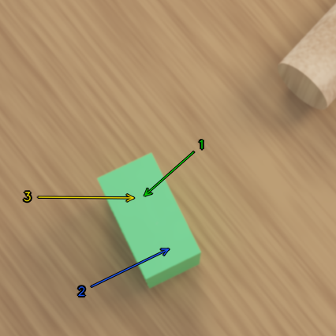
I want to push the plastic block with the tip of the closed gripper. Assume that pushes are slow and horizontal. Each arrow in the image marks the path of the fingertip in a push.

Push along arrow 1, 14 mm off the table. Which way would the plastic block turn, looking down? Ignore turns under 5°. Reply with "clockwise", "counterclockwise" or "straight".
counterclockwise
